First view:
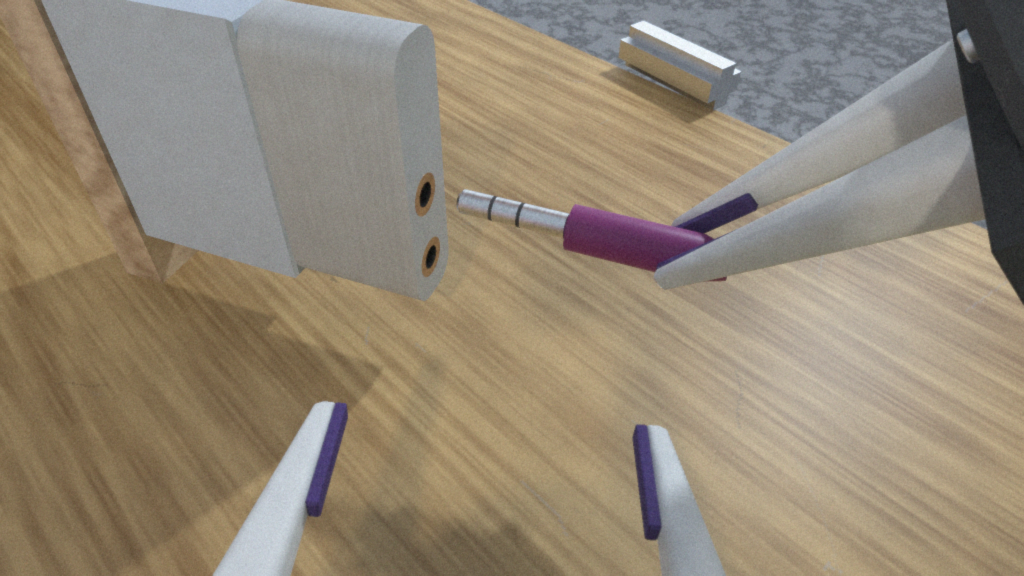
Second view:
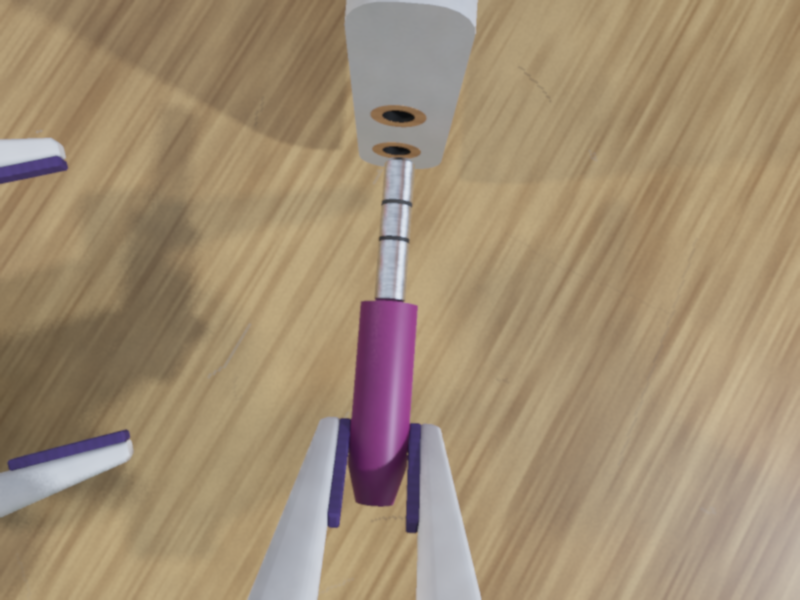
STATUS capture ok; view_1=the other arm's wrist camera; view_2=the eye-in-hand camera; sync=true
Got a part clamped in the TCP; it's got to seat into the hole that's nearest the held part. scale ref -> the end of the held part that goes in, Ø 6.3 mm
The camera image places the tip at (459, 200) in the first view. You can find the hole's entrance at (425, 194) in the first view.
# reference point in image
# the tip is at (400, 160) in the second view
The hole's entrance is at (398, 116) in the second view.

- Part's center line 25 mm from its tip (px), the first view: (551, 222)
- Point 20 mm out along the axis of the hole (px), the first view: (496, 211)
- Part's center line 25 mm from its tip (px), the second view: (391, 279)
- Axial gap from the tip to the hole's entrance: 9 mm
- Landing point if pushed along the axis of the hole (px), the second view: (403, 116)
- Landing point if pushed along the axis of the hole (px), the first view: (427, 192)

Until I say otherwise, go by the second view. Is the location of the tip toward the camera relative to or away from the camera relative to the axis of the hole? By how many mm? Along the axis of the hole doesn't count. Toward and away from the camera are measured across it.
0 mm

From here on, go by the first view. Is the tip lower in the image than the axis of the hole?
No
